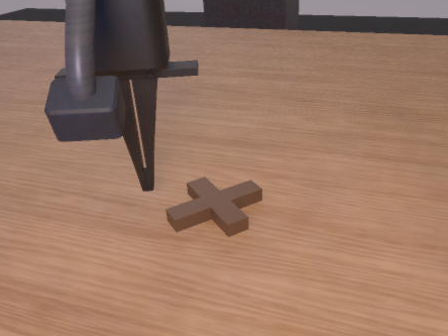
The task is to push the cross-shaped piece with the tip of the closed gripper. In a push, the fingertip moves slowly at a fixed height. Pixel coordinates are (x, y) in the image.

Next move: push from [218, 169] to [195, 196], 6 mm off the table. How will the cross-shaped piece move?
It slides, and turns counterclockwise by about 30° (seen from above).
